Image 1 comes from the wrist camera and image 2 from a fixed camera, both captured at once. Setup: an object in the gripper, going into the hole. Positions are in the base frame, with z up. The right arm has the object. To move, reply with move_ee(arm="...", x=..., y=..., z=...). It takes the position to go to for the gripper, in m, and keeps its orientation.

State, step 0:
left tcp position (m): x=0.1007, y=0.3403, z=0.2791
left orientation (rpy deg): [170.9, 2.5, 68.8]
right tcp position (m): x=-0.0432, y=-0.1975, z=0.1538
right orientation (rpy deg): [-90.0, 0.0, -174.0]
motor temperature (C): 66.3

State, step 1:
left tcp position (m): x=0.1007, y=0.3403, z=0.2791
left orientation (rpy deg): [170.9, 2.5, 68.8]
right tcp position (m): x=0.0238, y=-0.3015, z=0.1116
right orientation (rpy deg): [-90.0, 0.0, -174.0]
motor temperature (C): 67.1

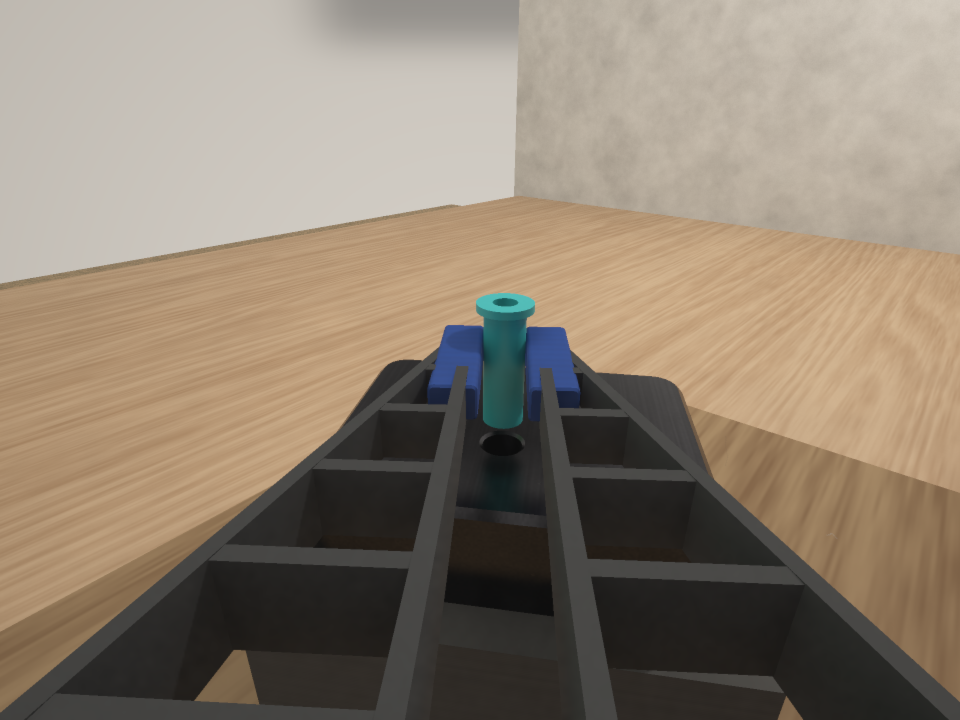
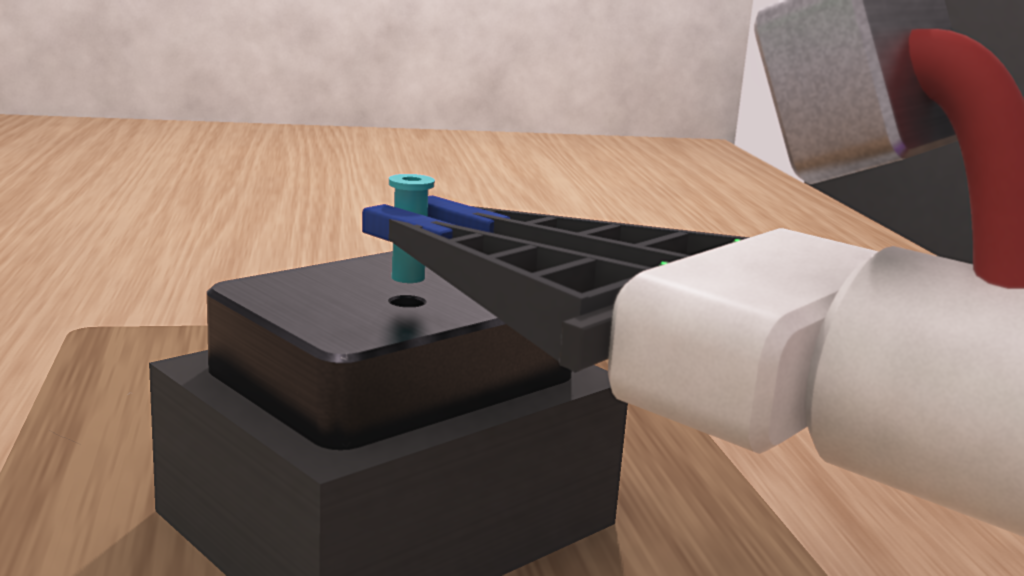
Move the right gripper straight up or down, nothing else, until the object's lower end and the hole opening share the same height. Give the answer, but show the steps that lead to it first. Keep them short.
Now at x=0.0238, y=-0.3015, z=0.1116
Move by x=0.0000, y=0.0000, z=-0.0077
x: 0.0238 + 0.0000 = 0.0238
y: -0.3015 + 0.0000 = -0.3015
z: 0.1116 - 0.0077 = 0.1039
Final answer: move_ee(arm="right", x=0.0238, y=-0.3015, z=0.1039)
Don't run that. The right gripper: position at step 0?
x=-0.0432, y=-0.1975, z=0.1538
